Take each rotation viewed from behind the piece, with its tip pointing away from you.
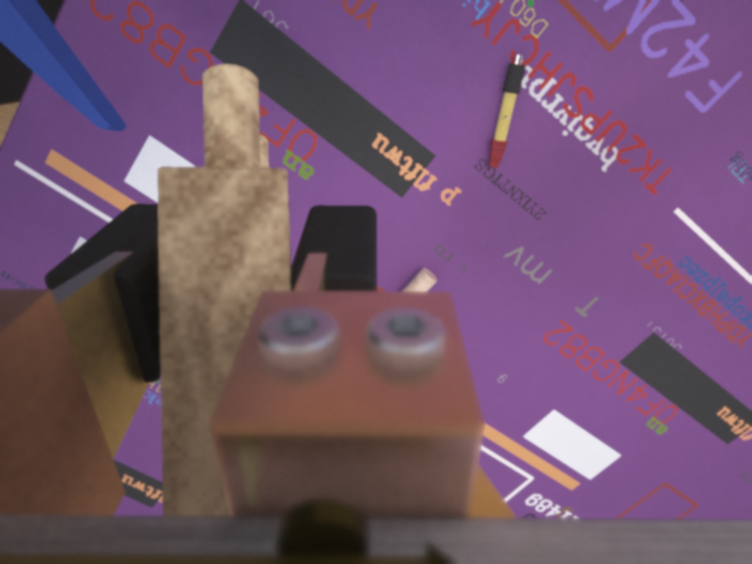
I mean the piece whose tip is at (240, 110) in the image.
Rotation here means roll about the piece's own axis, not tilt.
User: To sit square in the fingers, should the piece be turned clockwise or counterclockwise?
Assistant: counterclockwise
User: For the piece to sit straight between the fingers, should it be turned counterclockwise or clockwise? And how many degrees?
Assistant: counterclockwise, 9.3 deg
